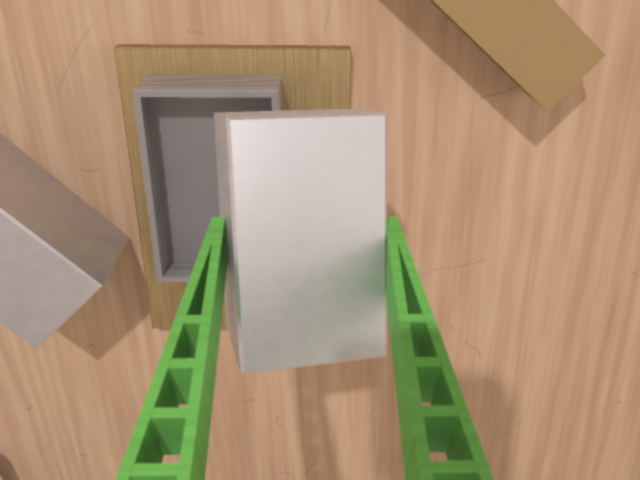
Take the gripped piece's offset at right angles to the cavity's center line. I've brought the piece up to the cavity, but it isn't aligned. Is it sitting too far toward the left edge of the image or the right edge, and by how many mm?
The right edge, 21 mm
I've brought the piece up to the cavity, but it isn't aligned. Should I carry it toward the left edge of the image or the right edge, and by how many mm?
The left edge, 21 mm
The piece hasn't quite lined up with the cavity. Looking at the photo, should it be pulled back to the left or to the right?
It should be pulled back to the left.
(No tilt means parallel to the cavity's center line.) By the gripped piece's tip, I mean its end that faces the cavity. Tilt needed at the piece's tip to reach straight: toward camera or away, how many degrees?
Toward, 17°
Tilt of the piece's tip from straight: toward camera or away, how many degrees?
Away, 17°
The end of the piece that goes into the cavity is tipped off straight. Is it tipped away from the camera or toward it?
away
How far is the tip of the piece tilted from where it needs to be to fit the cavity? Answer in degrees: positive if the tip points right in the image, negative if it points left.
-9°
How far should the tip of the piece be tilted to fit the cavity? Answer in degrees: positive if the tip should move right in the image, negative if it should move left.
+9°
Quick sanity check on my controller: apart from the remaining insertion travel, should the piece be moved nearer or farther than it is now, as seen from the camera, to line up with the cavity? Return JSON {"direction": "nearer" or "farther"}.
{"direction": "farther"}
